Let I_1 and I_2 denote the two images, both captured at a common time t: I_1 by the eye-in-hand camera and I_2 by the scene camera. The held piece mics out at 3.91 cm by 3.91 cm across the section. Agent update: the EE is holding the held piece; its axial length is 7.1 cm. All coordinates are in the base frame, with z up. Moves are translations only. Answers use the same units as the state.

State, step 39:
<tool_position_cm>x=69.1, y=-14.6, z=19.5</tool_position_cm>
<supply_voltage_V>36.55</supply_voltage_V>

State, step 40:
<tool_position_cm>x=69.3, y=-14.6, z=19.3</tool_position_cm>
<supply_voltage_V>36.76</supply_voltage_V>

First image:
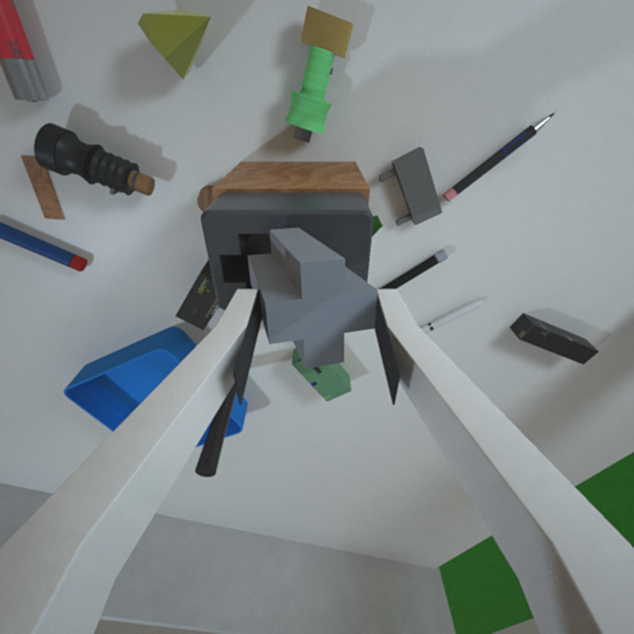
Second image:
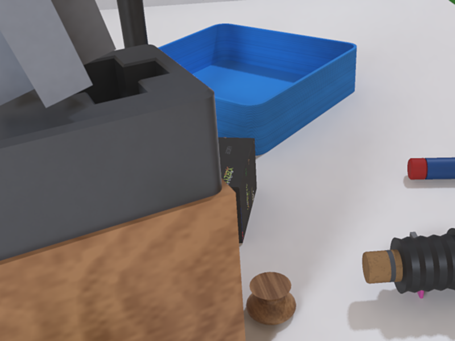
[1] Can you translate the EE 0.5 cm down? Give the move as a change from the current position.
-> x=0.0, y=0.0, z=-0.5
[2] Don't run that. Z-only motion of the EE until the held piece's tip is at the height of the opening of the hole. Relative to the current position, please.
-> x=0.0, y=0.0, z=-1.0
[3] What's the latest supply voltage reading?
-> 36.76 V
